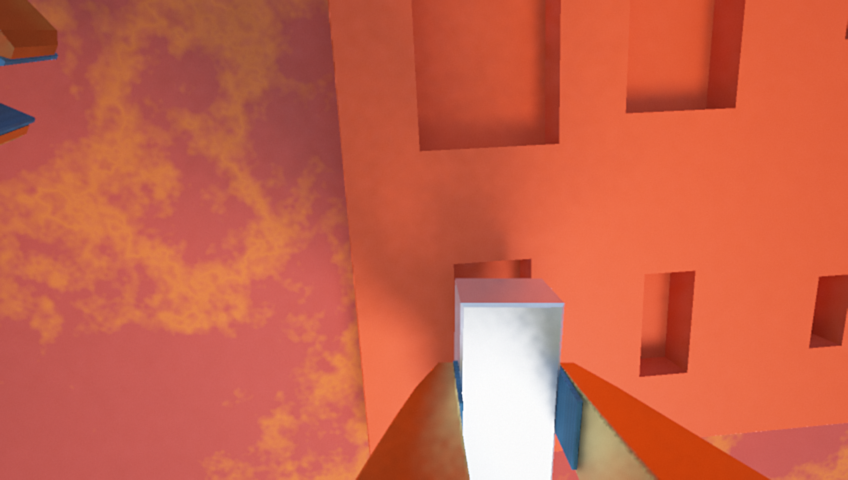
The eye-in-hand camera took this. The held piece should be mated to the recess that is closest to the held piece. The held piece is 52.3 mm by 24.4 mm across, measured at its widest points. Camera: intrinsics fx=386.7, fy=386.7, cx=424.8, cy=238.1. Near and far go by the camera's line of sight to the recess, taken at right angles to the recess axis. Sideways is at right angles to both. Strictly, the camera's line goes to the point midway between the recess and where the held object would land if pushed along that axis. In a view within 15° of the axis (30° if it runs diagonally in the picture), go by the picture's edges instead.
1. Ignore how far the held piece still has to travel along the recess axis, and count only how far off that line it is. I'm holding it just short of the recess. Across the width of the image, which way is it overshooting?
To the left.
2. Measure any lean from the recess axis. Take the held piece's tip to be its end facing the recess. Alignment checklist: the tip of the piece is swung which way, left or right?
right
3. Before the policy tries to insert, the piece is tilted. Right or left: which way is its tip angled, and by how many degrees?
Right, 4 degrees
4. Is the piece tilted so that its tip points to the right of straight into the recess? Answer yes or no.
yes
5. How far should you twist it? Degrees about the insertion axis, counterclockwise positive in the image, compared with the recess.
+3
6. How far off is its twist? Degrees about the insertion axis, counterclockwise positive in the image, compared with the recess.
-3
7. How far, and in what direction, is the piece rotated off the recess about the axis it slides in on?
3 degrees clockwise
